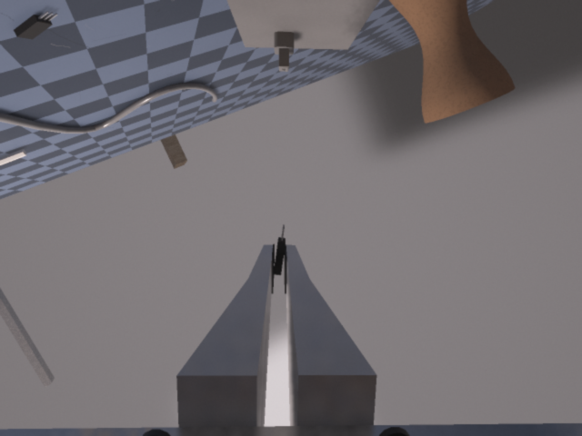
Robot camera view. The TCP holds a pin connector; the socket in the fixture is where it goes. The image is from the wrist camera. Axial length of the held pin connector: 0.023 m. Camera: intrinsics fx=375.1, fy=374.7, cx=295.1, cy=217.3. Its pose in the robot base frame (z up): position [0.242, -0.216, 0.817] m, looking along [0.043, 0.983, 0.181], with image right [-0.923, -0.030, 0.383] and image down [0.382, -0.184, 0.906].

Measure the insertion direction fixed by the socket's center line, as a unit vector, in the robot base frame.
[-0.40, 0.00, -0.92]

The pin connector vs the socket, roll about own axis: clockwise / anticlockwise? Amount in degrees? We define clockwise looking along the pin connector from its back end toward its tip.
Unclear from this view: probably between 10.0 degrees clockwise and 28.0 degrees anticlockwise. I'd look again from closer, or from another side.

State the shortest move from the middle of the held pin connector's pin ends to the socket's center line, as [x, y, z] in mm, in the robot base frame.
[0.5, -0.6, -0.2]

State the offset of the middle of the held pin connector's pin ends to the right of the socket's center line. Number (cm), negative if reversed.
0.05

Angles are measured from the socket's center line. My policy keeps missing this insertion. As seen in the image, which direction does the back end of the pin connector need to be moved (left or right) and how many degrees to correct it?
Right, 7.2 degrees

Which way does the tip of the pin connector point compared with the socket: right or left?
Right

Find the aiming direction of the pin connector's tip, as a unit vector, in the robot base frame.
[-0.51, 0.03, -0.86]

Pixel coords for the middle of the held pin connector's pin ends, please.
(283, 225)

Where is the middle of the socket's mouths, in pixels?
(283, 69)

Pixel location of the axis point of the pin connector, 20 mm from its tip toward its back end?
(278, 266)

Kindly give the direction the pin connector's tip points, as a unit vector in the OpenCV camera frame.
[0.14, -0.98, -0.15]

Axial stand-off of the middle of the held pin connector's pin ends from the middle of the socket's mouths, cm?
6.95 cm

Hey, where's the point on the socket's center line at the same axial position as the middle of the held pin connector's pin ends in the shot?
(282, 225)

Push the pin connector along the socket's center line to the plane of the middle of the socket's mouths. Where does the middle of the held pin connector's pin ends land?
(285, 69)

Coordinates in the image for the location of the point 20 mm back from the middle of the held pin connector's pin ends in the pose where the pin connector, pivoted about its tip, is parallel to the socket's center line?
(283, 266)
